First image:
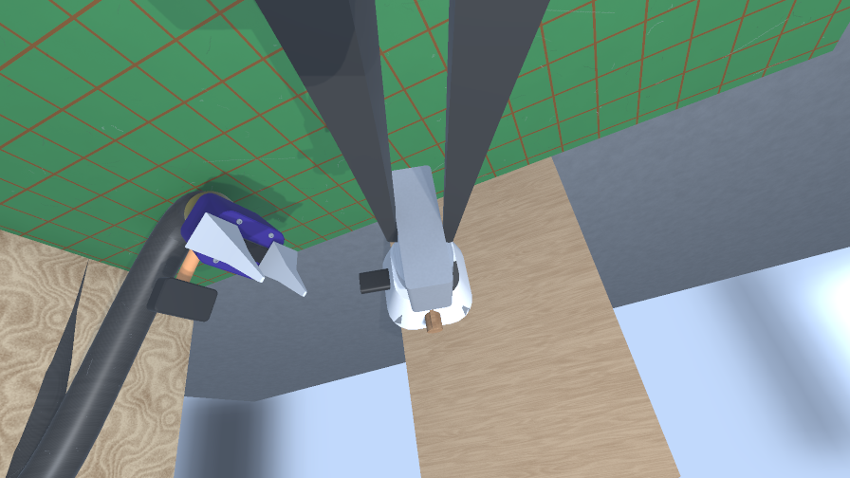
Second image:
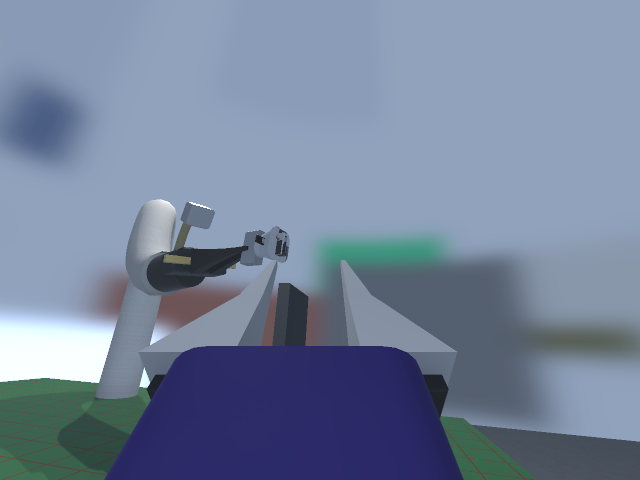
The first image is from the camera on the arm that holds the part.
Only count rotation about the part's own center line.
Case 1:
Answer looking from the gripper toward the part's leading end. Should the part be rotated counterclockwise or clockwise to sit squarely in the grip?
Clockwise

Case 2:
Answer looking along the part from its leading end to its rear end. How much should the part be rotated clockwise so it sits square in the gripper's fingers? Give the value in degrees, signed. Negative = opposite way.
-10
